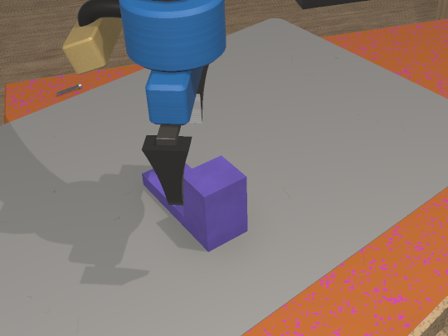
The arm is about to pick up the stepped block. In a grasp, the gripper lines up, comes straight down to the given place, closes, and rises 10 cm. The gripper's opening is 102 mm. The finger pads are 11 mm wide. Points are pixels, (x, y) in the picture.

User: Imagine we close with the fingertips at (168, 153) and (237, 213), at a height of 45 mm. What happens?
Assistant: It's held firmly, and lifts cleanly.
